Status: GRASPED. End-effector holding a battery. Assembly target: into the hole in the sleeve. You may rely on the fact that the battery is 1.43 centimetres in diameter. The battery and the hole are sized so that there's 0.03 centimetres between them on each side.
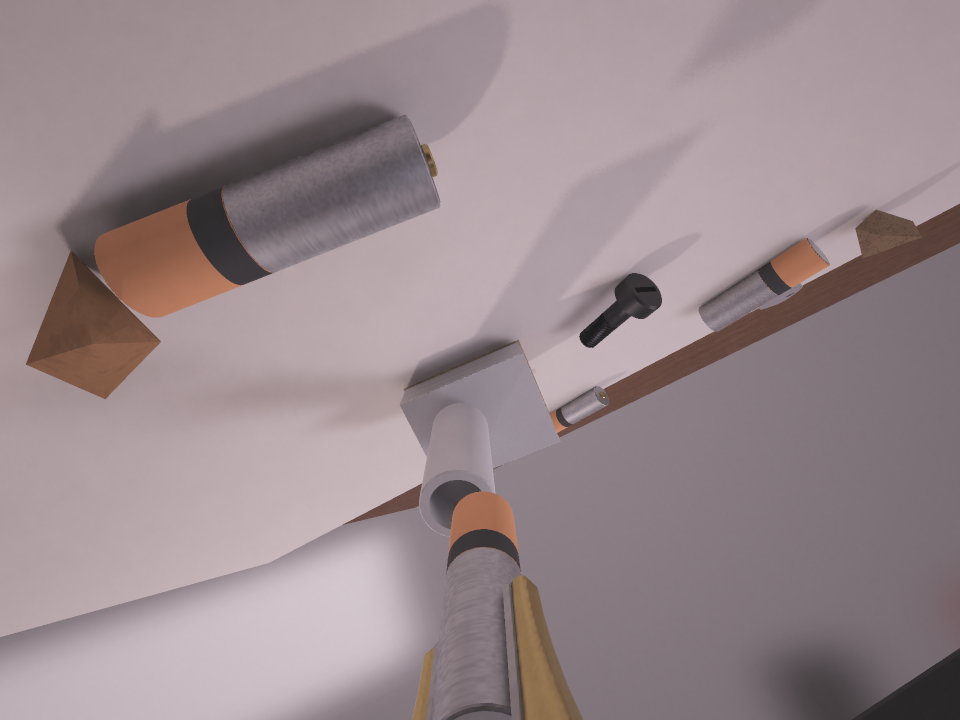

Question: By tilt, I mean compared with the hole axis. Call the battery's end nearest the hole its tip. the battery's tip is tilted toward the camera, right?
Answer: no

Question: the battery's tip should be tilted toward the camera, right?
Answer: yes

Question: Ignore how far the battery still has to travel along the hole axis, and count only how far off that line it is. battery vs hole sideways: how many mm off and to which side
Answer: 6.2 mm, right

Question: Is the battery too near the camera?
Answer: Yes

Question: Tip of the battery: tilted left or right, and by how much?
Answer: Right by 2°
